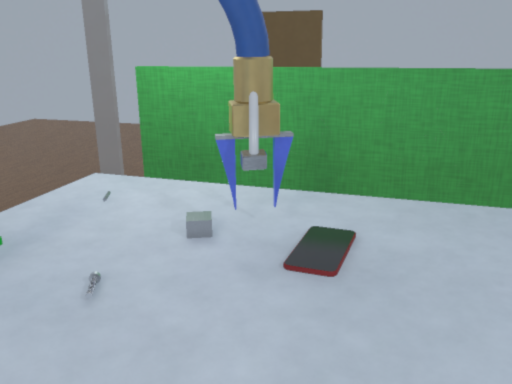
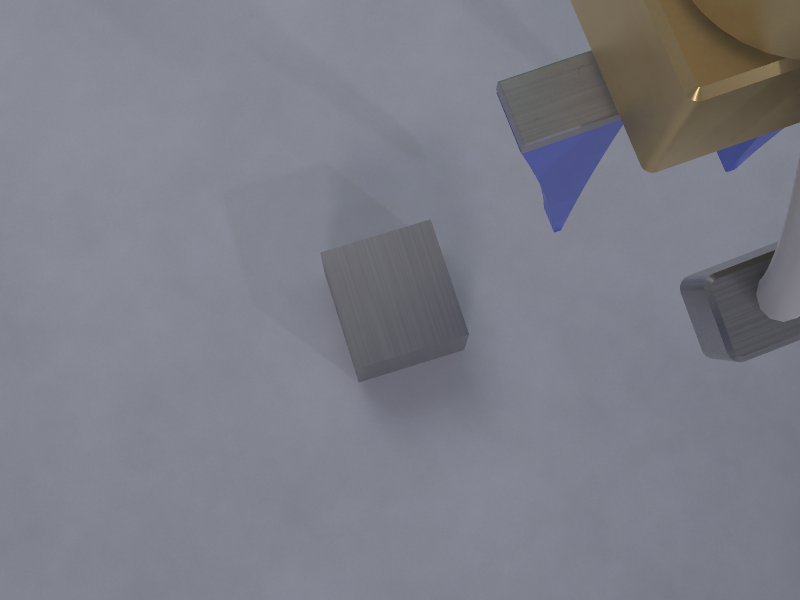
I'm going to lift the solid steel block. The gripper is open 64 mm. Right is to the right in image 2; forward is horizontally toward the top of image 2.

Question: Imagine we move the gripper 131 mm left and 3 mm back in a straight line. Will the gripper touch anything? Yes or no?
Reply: No
